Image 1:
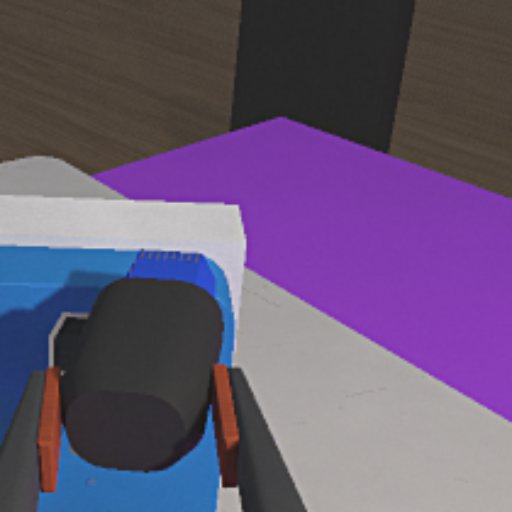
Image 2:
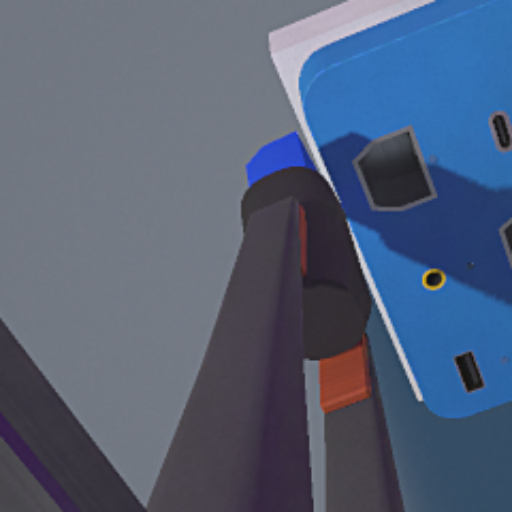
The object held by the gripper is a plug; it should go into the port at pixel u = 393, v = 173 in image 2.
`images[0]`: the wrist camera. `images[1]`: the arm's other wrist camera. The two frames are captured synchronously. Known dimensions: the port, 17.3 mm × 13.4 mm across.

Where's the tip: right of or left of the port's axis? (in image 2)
Left
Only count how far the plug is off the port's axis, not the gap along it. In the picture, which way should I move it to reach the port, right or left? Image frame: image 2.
right
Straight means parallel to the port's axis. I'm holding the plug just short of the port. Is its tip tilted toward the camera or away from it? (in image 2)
Toward the camera.
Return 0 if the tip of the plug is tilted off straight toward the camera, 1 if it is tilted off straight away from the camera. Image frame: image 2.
0
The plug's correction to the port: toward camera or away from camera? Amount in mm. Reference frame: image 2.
Away from camera, 11.4 mm.
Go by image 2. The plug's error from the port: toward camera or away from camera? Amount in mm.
Toward camera, 11.4 mm.
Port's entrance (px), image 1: x=94, y=345
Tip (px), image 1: x=171, y=281
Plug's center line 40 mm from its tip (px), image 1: x=135, y=399
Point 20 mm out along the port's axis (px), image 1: x=92, y=399
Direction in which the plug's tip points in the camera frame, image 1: [0.14, -0.53, 0.83]
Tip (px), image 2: x=284, y=173
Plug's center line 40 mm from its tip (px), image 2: x=311, y=289
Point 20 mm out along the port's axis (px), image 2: x=407, y=210
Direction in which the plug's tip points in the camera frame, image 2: [-0.17, -0.60, 0.79]
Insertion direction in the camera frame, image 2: [-0.10, -0.46, 0.88]
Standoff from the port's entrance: 11.2 mm
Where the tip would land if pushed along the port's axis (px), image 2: x=282, y=154
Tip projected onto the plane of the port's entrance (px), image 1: x=169, y=255
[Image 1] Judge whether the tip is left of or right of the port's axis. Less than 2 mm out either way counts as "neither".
Right
